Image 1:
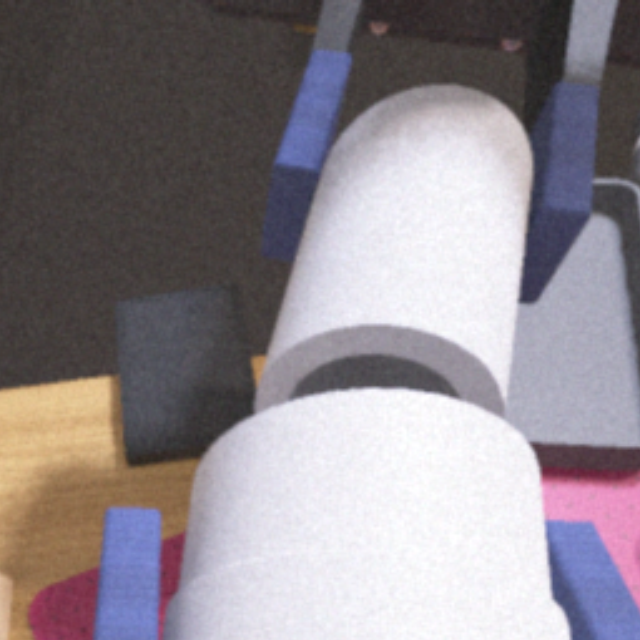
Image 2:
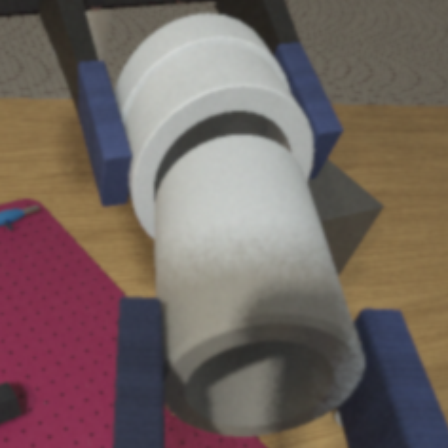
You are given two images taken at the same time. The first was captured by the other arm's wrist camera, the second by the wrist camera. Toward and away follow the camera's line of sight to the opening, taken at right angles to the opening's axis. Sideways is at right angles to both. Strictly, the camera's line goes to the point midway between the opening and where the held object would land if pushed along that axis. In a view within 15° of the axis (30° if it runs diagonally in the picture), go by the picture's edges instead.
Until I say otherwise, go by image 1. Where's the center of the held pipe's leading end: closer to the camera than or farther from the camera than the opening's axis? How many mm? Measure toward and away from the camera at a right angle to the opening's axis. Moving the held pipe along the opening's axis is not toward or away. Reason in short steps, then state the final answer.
Image 1: leading end at (370, 419), opening at (352, 499)
Image 2: leading end at (228, 209), opening at (222, 183)
Let g be the gap along the axis, d the offset away from image 1's camera, and s the offset to the right in image 1
s ≈ 2.5 mm
In image 1 it looks 13.1 mm out along the axis: 0.84 g - 0.54 d + 0.01 s = 13.1
In image 2 it looks 6.7 mm out along the axis: 0.59 g + 0.57 d - 0.57 s = 6.7
Solving: g = 14.8 mm, d = -1.1 mm
=> closer, 1.1 mm

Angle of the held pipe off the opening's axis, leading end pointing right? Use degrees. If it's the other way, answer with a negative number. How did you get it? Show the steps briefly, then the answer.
Leading end at (370, 419)
50 mm back along its center line: (413, 217)
If it were straight, that would be at (374, 211)
The difference has a component of 39.4 px right
At about 5.59 px/mm, that's 39.4 / 5.59 = 7.0 mm
Its tail end leans asin(7.0 / 50) = 8° that way, so its leading end points left
=> -8

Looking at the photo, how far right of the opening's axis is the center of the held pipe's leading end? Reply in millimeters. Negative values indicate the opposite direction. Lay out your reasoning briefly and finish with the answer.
Leading end at (370, 419), opening at (352, 499)
Gap along the axis ≈ 14.8 mm
Pushed straight in, it lands at (369, 495)
Its miss has a component of 16.7 px right
Scale that way ≈ 6.66 px/mm
Offset = 16.7 / 6.66 = 2.5 mm
=> 2.5
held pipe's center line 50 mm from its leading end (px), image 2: (252, 359)
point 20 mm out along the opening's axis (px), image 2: (240, 227)
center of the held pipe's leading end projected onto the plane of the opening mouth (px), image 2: (215, 177)

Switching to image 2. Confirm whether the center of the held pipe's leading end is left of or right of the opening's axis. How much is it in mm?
left, 1.0 mm

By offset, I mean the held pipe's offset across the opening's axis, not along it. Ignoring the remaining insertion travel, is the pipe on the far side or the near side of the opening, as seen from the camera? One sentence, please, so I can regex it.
It is on the near side.

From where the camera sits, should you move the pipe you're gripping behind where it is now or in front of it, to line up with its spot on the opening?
Behind
